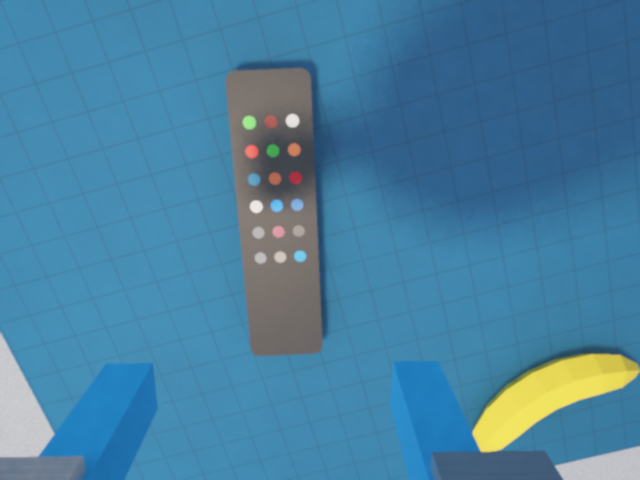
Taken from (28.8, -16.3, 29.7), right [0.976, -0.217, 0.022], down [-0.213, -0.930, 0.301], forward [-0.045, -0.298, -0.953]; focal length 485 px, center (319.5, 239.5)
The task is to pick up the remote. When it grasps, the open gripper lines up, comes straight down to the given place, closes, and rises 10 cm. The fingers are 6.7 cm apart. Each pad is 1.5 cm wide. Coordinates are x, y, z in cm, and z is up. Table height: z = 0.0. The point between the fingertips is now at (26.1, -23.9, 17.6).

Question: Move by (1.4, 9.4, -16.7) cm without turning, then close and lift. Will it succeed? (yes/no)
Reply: no

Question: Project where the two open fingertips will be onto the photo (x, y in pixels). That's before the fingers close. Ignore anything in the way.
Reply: (217, 60) and (338, 60)

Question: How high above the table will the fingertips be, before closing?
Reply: 1.0 cm

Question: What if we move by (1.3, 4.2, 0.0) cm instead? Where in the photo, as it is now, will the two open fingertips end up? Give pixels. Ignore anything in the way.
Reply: (152, 235) and (411, 235)

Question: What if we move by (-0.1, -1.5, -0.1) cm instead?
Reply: (170, 425) and (396, 422)
